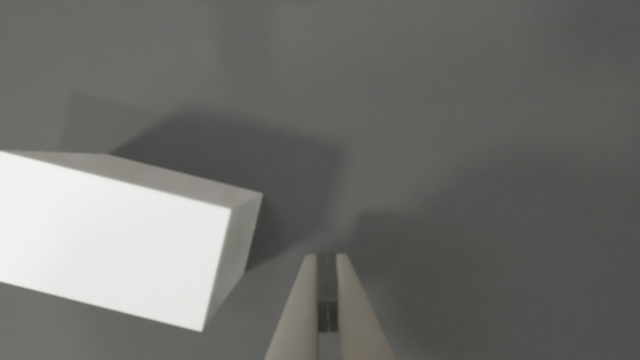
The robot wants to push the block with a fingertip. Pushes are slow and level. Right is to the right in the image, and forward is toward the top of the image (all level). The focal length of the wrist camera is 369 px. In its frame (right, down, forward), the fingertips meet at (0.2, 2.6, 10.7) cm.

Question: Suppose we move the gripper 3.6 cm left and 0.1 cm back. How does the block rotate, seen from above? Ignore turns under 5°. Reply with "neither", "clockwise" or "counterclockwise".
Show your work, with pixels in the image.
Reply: The push goes from (326, 268) to (203, 270).
In the image, it goes mostly left.
The center of mass is at (144, 225).
The push's line passes below the center of mass.
Pushing left, below the center of mass, turns it clockwise.
Answer: clockwise
